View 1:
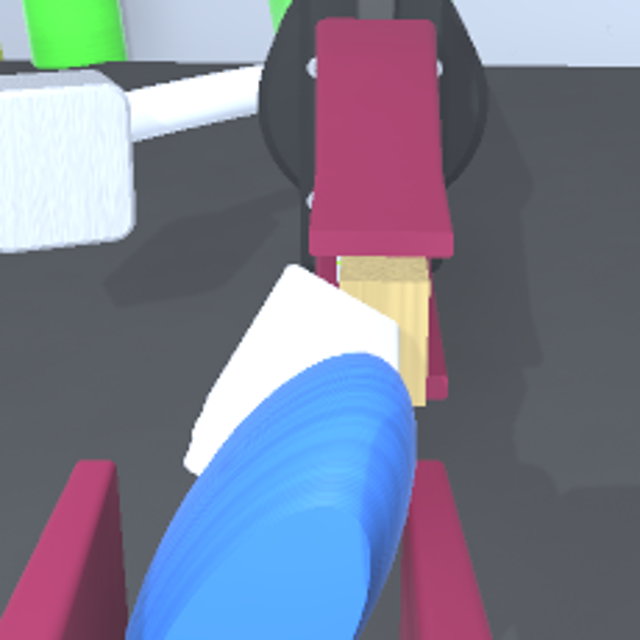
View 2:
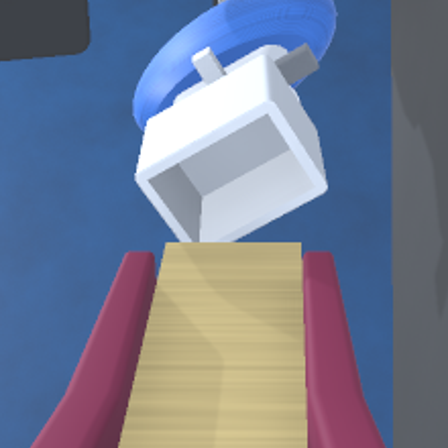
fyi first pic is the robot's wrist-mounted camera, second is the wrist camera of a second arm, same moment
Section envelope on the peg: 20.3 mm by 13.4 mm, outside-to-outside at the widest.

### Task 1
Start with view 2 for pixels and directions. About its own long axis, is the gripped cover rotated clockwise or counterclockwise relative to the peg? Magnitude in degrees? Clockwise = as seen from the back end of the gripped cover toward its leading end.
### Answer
30.2° clockwise
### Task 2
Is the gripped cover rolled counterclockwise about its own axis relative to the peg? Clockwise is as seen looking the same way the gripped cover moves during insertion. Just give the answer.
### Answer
no
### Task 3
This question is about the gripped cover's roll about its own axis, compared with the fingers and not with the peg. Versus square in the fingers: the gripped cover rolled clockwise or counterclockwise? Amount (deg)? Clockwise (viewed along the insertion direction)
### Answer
30.8° clockwise
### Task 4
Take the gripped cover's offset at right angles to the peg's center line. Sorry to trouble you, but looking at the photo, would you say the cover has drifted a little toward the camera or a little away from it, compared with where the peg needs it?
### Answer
toward
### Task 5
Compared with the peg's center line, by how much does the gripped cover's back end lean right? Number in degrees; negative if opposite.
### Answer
-2.8
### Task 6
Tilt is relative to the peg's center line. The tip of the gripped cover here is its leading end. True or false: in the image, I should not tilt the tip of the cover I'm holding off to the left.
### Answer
False
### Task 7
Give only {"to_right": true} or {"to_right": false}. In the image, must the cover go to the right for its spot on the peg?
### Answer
{"to_right": true}
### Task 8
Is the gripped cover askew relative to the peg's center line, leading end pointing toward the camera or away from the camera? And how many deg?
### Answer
1.0° away
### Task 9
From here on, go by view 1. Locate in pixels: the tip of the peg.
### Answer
x=383, y=344
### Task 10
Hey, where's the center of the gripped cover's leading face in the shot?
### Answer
x=302, y=364
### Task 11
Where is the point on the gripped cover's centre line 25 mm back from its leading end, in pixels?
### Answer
x=288, y=436
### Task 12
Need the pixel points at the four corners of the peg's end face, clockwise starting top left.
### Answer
x=339, y=281, x=429, y=282, x=425, y=406, x=338, y=404
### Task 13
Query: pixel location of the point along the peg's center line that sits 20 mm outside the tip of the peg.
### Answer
x=385, y=401
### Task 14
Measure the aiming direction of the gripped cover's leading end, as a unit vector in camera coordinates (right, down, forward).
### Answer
[0.04, -0.30, 0.95]
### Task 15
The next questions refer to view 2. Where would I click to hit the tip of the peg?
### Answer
x=234, y=280
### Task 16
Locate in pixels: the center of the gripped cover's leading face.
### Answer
x=231, y=183
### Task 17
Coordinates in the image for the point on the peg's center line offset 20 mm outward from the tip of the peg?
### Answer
x=240, y=218
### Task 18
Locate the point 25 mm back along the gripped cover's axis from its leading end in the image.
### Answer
x=232, y=120
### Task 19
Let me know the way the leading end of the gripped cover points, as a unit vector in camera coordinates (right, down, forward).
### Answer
[0.05, 0.42, -0.91]
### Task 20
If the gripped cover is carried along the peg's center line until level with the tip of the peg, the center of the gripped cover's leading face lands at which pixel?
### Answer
x=228, y=211
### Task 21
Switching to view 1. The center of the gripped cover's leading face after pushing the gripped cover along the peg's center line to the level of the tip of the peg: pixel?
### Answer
x=304, y=339
